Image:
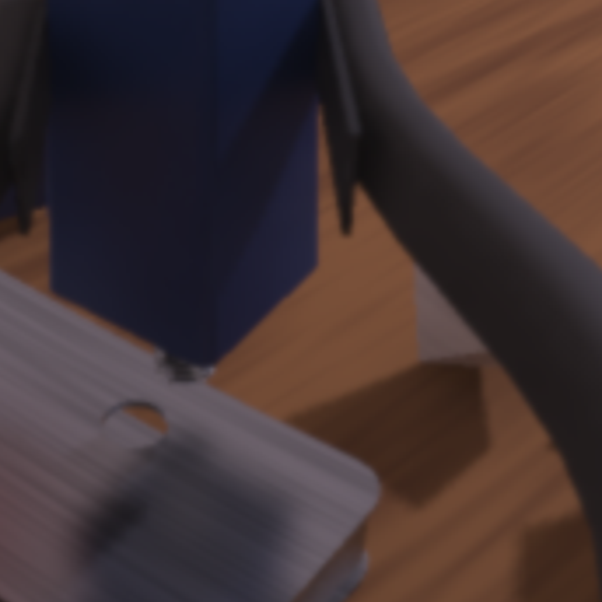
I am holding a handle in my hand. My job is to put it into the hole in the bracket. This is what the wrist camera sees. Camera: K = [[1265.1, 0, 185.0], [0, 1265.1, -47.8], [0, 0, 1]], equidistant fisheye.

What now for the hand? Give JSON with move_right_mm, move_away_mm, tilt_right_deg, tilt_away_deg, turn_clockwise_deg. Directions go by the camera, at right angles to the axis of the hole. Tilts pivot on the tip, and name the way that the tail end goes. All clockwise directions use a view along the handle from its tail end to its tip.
{"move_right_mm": -8.1, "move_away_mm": -3.1, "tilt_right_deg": 0, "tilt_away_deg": 0, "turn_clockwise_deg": 0}
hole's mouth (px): (134, 423)
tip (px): (184, 365)
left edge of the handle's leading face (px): (154, 366)
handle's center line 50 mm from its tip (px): (184, 98)
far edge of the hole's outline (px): (134, 400)
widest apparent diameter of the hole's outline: 67 px
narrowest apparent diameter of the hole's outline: 47 px
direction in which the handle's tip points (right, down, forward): [0.00, 0.90, 0.43]
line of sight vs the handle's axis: 46°
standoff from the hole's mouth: 10.2 mm
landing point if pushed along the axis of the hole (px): (185, 409)
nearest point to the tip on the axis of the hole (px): (133, 379)
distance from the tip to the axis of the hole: 8.7 mm
